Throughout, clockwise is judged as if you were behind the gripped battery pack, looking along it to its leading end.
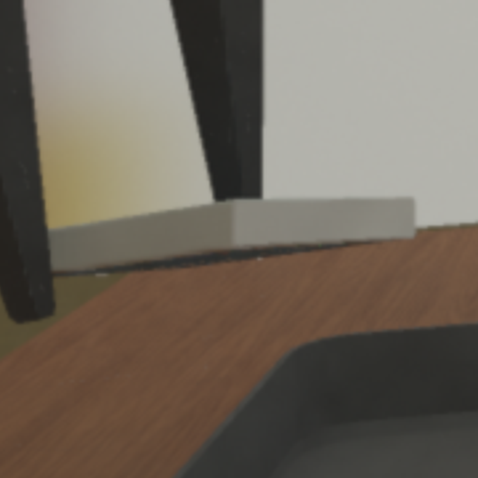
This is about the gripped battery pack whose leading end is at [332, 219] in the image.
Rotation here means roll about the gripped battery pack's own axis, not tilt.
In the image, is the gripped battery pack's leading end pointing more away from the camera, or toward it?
toward

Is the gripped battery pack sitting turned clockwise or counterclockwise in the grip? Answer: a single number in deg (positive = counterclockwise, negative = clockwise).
12

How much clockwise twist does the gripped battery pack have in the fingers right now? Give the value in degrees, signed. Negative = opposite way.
-12
